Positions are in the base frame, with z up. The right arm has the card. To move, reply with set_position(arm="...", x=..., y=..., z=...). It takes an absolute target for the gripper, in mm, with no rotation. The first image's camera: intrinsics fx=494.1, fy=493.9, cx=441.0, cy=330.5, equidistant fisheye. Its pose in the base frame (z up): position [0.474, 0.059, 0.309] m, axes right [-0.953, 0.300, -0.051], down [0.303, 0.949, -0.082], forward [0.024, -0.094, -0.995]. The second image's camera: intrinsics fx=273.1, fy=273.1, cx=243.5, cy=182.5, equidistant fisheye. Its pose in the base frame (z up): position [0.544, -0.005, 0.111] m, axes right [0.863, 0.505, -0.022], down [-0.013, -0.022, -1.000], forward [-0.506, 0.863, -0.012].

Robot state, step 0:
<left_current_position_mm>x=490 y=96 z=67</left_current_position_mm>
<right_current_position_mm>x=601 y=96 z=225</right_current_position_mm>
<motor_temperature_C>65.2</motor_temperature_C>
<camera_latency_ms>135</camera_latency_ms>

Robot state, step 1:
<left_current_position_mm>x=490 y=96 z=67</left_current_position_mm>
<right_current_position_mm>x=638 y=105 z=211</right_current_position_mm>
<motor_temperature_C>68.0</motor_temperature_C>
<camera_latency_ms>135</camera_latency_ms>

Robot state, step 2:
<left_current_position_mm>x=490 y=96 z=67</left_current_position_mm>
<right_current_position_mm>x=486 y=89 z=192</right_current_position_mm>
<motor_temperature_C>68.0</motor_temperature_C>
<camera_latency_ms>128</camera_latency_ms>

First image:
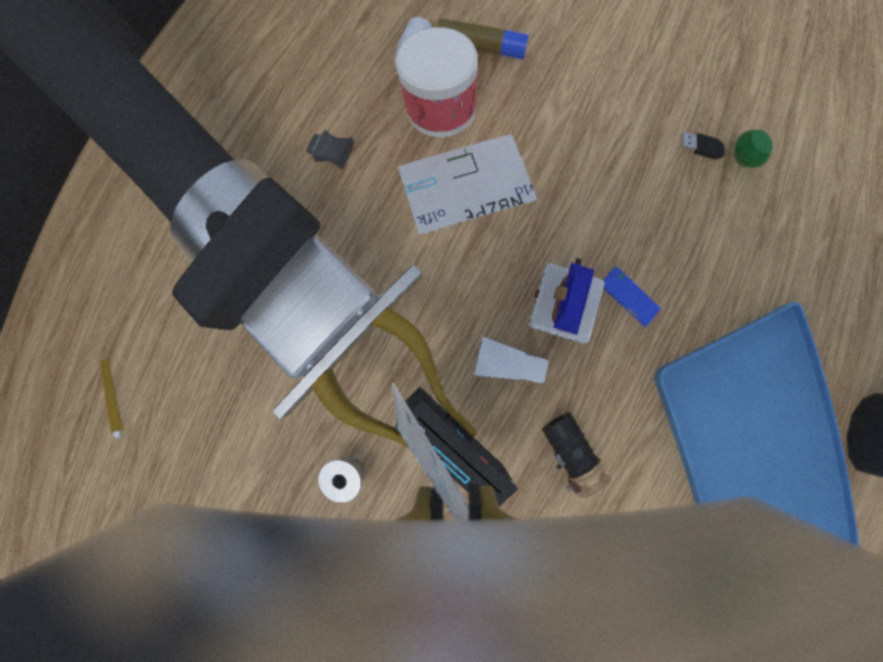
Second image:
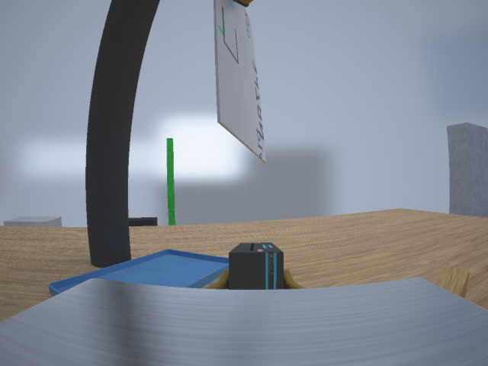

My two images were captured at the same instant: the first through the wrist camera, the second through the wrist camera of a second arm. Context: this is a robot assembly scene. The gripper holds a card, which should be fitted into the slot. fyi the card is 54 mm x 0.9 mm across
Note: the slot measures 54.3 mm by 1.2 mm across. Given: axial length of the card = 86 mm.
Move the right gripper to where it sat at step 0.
set_position(arm="right", x=601, y=96, z=225)
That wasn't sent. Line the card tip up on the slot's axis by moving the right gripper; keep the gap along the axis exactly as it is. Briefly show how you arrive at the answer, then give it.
Now at x=486 y=89 z=192
Move by x=-10 y=21 z=-4
x: 486 - 10 = 476
y: 89 + 21 = 110
z: 192 - 4 = 188
So: set_position(arm="right", x=476, y=110, z=188)
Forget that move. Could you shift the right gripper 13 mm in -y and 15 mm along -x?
set_position(arm="right", x=471, y=76, z=192)
